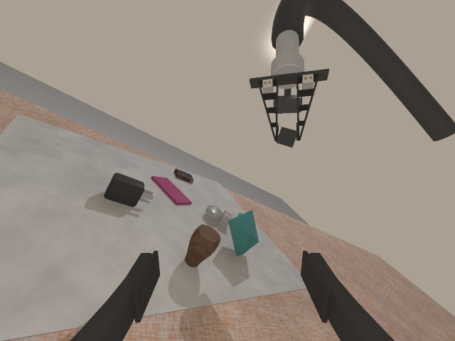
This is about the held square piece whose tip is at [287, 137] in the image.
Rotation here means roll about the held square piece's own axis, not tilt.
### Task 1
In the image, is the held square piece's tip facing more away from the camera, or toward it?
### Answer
Toward
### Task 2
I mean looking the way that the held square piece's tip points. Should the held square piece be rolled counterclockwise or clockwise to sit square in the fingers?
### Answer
Clockwise
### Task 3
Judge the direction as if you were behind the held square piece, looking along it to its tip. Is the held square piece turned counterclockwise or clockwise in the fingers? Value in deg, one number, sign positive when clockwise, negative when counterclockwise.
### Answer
-19
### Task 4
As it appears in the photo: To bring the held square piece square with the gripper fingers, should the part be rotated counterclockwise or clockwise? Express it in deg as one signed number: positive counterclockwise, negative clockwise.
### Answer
19
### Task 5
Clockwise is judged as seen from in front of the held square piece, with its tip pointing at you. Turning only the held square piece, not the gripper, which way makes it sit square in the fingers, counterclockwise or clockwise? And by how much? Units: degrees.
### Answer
19 degrees counterclockwise
